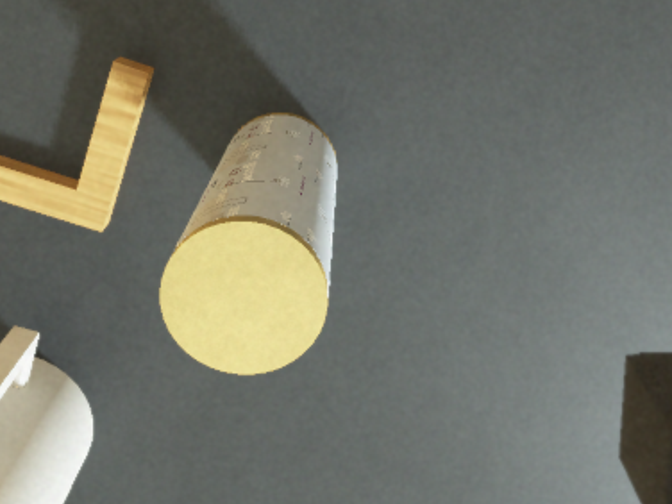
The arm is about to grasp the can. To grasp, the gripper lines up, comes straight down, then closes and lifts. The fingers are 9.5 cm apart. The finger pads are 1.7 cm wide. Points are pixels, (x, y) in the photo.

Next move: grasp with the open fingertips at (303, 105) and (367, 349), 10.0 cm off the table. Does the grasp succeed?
No
